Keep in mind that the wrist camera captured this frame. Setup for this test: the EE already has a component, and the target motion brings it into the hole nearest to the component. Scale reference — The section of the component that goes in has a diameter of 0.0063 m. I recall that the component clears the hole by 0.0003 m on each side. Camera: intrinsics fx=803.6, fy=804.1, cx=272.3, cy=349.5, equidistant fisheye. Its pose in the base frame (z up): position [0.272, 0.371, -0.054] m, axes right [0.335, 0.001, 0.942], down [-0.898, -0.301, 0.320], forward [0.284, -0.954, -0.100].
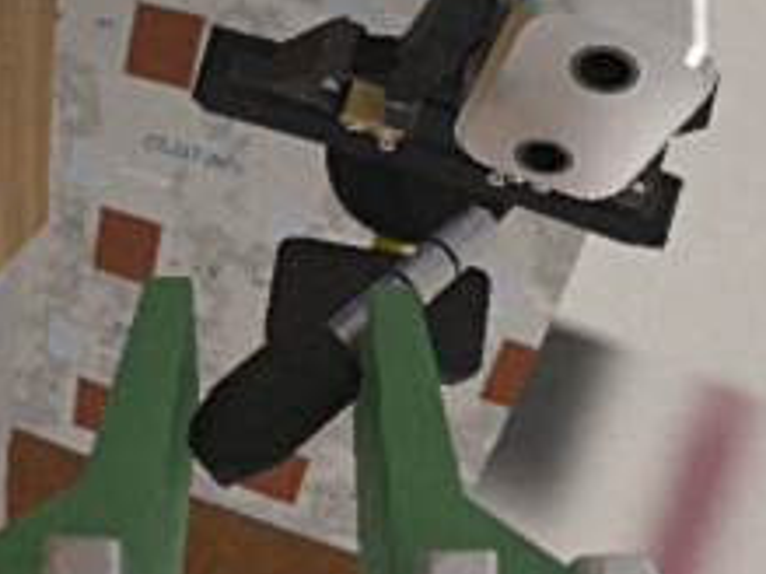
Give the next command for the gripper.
Tilt the component's rear end 31.5° to the right and 7.8° further from the camera, pivoting on its tip. Shift the component 0.69 cm to the right and 0.07 cm nearer to the camera. Then push it straight in.
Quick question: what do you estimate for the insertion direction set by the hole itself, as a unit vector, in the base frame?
[1.00, -0.04, -0.06]
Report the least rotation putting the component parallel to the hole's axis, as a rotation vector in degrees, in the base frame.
[1, 32, 1]
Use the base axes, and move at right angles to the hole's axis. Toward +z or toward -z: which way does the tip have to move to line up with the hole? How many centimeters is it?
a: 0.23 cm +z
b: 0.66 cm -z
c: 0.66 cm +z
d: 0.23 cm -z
c
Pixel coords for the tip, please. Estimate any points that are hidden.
(485, 220)
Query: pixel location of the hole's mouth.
(543, 157)
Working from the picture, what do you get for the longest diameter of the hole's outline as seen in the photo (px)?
46 px
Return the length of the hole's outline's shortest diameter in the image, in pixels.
28 px
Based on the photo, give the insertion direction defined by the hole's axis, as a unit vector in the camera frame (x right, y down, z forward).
[0.27, -0.90, 0.33]
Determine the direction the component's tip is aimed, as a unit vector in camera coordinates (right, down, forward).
[0.75, -0.62, 0.25]
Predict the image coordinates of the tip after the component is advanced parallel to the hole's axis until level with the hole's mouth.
(497, 152)
